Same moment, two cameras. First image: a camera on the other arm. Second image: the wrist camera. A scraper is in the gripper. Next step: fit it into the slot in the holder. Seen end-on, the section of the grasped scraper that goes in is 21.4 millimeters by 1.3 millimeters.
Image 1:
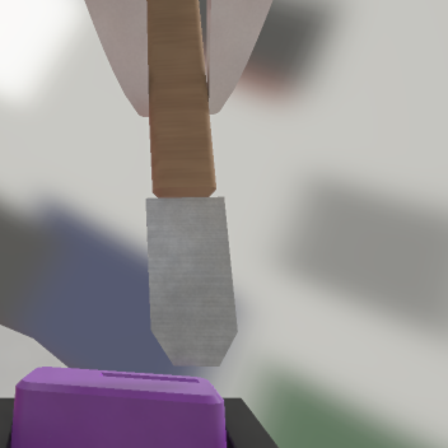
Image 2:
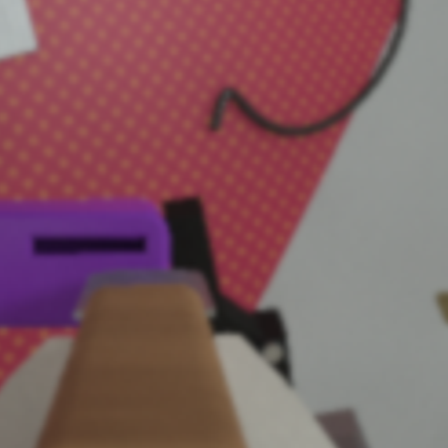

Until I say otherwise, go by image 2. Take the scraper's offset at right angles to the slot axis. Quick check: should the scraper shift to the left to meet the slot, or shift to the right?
It should shift to the left.

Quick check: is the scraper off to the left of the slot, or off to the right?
It's off to the right.

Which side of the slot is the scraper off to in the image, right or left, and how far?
Right, 11.6 mm

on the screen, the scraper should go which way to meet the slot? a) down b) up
b

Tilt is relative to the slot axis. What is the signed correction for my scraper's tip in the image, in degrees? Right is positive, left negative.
-2.1°
